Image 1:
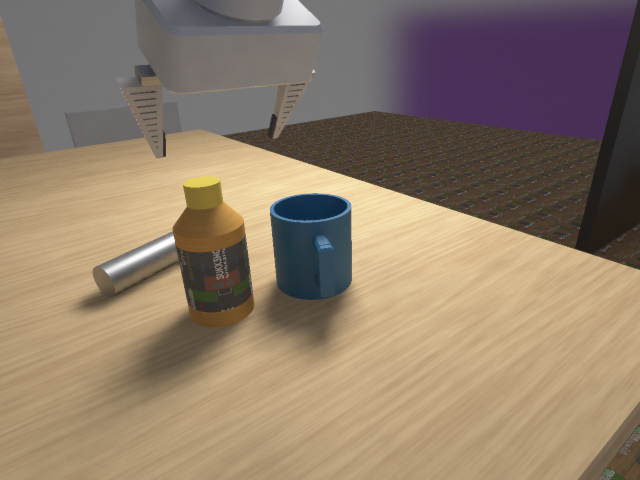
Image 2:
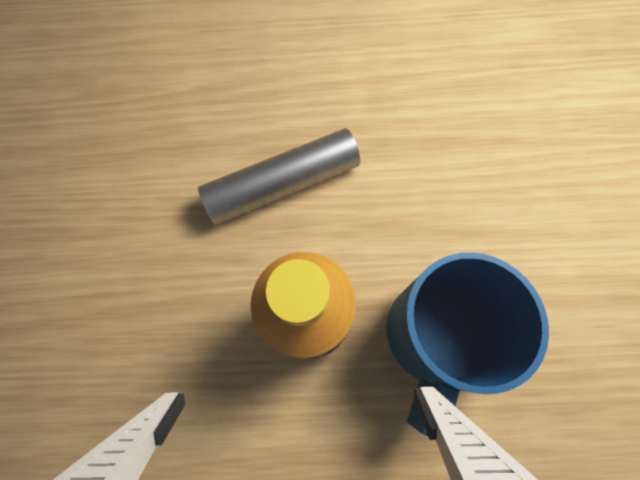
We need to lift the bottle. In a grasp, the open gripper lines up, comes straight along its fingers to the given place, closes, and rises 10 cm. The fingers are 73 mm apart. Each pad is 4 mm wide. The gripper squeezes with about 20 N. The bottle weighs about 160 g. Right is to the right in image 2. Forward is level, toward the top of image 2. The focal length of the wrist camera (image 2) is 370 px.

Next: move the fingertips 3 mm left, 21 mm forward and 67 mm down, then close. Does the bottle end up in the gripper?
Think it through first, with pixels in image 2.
Open fingertips: (231, 342) and (375, 338)
Their height above the table: 83 mm
Way in: clear.
The fingers overlap it by 6 mm from their tips.
They meet a corner or a slope.
That's too steep for friction to hold.
Answer: No.

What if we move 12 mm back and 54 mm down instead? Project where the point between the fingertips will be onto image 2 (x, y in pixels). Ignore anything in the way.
(307, 415)

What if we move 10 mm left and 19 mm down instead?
(275, 391)

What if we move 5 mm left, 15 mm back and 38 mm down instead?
(294, 428)

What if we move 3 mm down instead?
(298, 395)

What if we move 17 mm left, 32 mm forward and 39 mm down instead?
(269, 312)
